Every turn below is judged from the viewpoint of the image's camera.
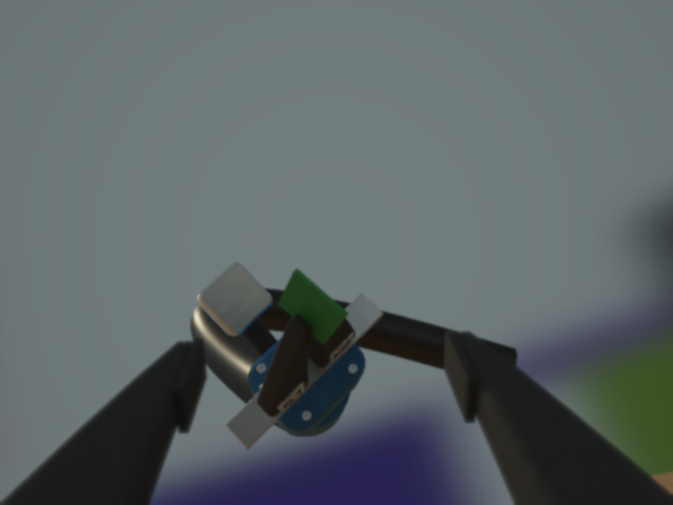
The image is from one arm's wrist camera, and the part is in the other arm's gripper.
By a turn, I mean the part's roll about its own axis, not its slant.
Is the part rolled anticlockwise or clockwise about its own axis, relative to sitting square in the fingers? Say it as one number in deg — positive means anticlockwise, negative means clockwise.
5

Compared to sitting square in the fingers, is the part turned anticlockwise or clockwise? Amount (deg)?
anticlockwise, 5°
